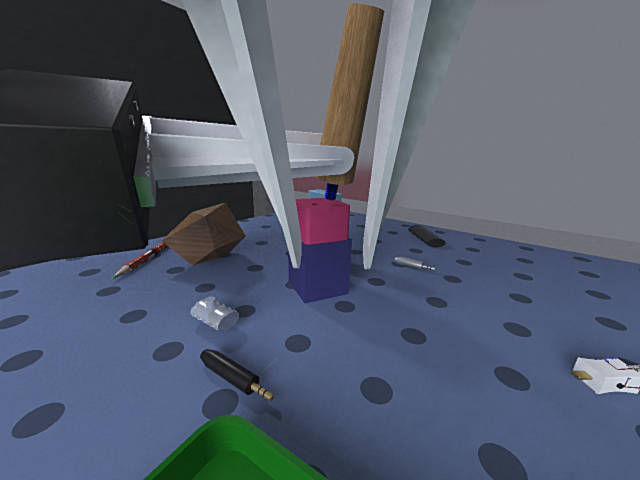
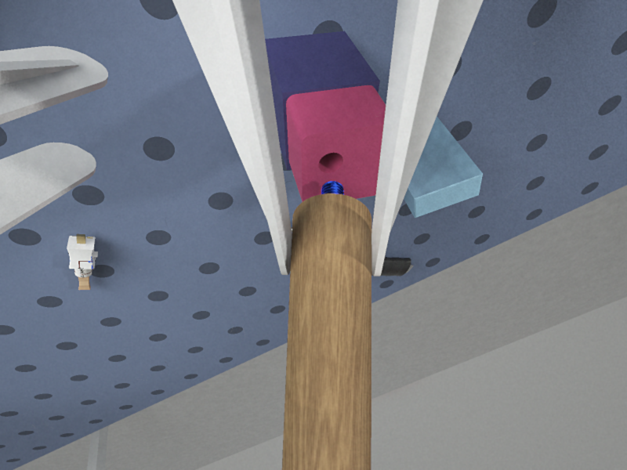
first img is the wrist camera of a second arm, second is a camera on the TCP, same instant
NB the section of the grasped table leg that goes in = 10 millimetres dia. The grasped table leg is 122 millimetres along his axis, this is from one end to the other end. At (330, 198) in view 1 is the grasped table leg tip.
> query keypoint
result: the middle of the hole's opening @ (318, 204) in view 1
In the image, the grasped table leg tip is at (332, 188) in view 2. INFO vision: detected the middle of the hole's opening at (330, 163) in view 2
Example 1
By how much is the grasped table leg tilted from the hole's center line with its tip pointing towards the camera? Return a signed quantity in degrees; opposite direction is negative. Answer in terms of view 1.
-15.3
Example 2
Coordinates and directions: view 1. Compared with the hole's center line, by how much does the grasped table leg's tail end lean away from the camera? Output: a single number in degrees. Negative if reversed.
-15.3
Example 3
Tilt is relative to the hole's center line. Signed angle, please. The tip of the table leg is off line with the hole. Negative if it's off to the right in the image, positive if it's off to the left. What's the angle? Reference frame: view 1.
7.6°
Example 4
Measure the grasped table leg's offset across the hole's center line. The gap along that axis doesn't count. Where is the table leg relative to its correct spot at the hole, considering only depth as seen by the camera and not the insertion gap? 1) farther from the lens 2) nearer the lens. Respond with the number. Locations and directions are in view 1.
1
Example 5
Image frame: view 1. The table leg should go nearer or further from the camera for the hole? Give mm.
Nearer, 4.4 mm.
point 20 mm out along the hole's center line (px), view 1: (319, 179)
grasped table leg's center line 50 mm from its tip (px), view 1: (341, 136)
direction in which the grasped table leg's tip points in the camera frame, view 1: [-0.15, 0.82, 0.56]
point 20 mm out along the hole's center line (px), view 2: (345, 195)
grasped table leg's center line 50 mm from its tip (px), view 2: (330, 288)
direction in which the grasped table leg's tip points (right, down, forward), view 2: [0.05, -0.78, 0.62]
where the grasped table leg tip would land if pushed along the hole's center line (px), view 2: (329, 181)
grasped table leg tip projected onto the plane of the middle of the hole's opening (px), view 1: (329, 203)
